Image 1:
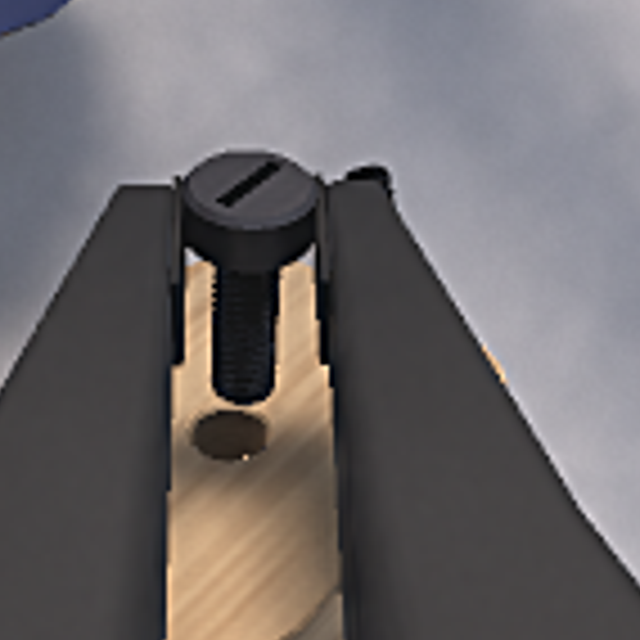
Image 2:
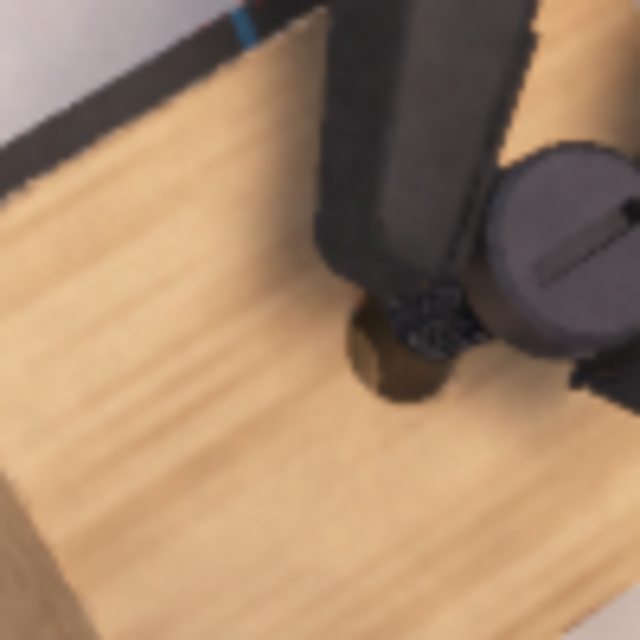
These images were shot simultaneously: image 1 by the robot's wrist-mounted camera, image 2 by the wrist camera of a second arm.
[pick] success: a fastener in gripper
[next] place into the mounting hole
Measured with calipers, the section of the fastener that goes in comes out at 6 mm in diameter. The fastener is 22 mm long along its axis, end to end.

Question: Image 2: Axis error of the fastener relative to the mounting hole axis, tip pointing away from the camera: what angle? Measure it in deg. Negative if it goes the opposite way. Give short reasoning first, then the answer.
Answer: If it were straight, the fastener would be seen about 26° from end-on
It's seen about 25° from end-on
Its back end leans 26 - 25 = 1° toward the camera, so its tip points away from the camera
Answer: 1
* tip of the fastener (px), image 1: (242, 385)
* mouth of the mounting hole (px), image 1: (229, 431)
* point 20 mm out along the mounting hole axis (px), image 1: (227, 261)
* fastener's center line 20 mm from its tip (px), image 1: (249, 206)
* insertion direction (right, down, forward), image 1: [0.03, 0.79, 0.61]
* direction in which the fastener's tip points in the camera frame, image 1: [-0.01, 0.79, 0.61]
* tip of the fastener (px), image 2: (431, 312)
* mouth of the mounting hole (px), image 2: (406, 342)
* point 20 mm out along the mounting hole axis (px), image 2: (551, 287)
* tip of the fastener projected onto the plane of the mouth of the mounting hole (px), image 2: (390, 328)
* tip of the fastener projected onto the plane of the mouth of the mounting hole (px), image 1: (243, 434)
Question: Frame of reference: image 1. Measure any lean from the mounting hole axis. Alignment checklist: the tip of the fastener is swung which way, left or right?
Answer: left
